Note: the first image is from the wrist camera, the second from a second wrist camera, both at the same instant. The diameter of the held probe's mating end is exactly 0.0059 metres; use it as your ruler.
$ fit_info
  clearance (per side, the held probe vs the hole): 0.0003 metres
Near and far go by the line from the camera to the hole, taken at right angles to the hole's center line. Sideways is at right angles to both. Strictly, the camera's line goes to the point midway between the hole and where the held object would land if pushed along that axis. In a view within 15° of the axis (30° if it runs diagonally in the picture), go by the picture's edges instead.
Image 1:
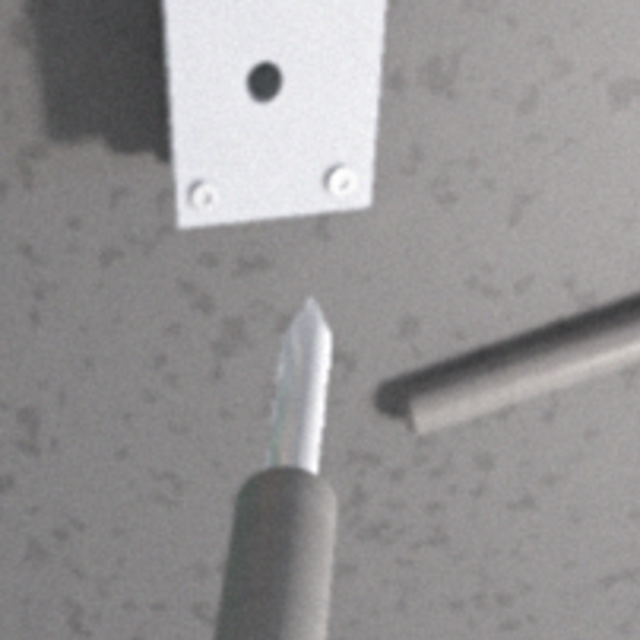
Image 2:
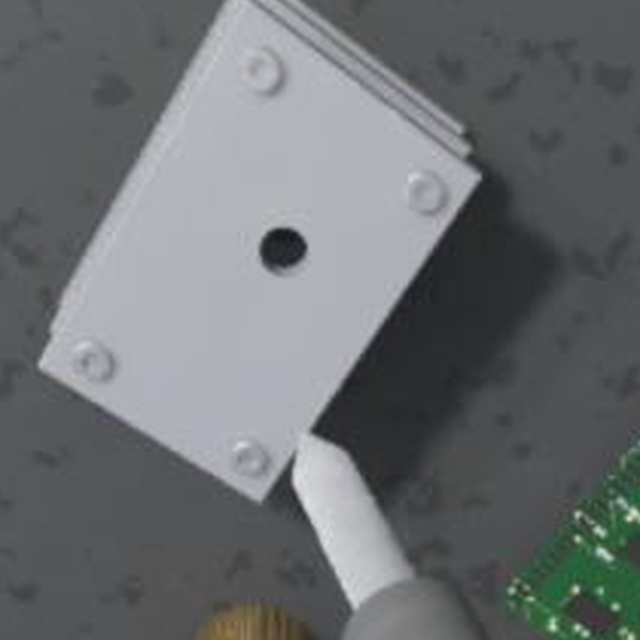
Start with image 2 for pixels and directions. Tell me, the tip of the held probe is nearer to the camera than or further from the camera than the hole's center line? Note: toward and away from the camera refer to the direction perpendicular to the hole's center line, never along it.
nearer
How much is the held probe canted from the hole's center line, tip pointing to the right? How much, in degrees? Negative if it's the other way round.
-12
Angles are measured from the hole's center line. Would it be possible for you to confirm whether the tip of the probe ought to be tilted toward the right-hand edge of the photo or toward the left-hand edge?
It ought to be tilted toward the right-hand edge.
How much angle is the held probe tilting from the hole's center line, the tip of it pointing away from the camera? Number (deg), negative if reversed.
-1
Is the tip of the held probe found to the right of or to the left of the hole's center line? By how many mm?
right, 2.1 mm
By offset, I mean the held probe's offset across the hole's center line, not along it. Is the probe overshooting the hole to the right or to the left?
right
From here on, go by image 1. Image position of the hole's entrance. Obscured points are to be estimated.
(264, 82)
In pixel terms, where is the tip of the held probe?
(311, 300)
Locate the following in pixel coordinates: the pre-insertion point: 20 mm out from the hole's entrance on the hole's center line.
(275, 126)
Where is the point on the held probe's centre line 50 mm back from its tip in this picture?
(277, 572)
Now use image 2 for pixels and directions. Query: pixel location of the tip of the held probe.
(304, 436)
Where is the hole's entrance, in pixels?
(283, 252)
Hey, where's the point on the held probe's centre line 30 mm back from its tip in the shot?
(379, 582)
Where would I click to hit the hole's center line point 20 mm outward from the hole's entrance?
(283, 301)
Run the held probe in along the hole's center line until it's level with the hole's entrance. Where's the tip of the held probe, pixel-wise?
(299, 228)
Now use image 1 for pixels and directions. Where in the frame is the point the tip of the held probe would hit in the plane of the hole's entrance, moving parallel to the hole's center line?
(263, 107)
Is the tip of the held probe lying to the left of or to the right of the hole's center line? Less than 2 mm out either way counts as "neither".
neither
